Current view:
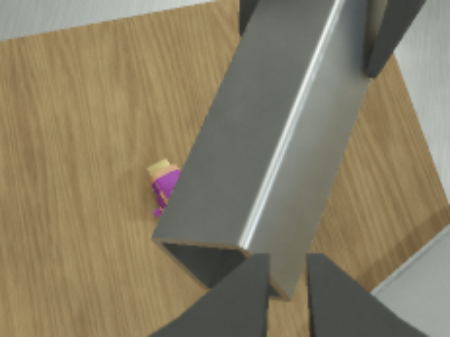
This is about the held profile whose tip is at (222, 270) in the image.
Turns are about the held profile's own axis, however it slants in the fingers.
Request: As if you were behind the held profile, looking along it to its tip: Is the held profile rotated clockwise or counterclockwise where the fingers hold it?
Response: Clockwise
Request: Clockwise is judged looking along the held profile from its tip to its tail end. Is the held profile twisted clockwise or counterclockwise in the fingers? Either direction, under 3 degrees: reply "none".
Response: Counterclockwise
